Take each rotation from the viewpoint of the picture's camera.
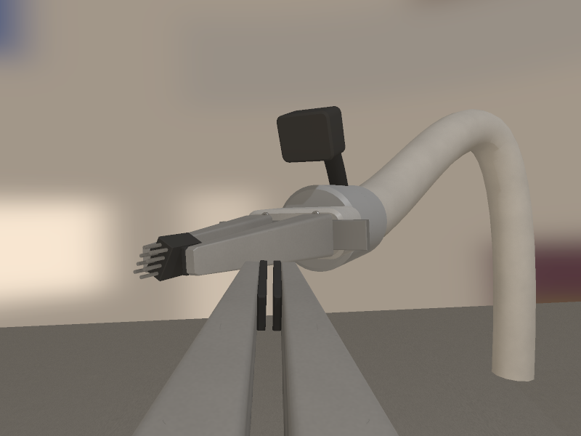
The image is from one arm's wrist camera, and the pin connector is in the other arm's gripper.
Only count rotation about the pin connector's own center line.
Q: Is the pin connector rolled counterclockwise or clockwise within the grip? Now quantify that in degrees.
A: 31° clockwise
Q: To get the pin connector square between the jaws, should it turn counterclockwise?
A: Yes
